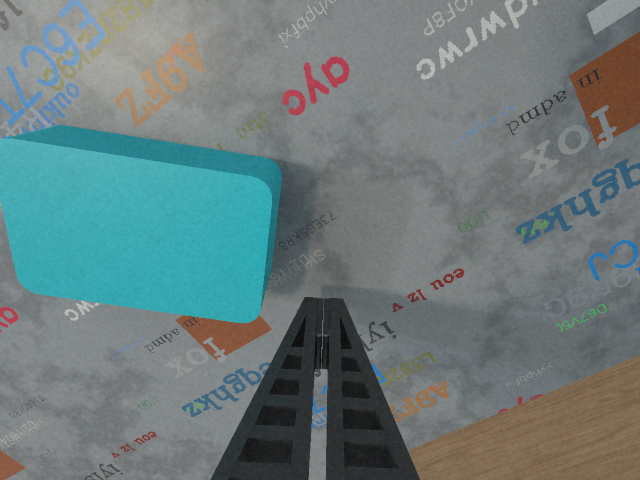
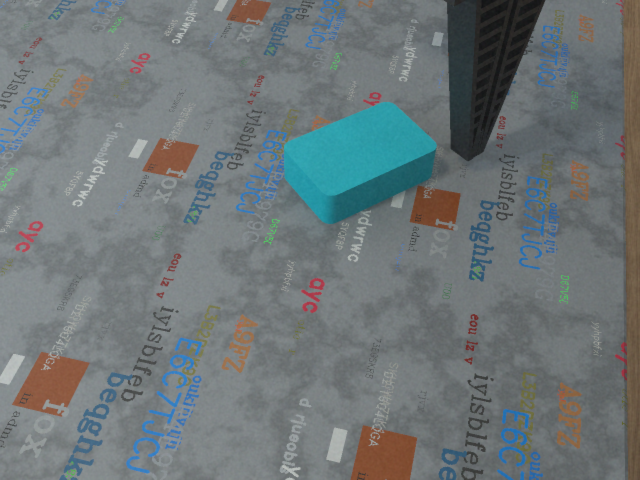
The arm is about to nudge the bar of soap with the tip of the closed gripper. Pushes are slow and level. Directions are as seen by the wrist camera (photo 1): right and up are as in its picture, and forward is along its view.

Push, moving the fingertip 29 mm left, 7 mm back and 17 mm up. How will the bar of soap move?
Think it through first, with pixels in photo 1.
The push goes from (323, 314) to (241, 270).
In photo 1, it goes mostly left.
The center of mass is at (153, 225).
The push's line passes through the center of mass.
Pushing left, through the center of mass, slides it with almost no turn.
Answer: It slides along with almost no turn.
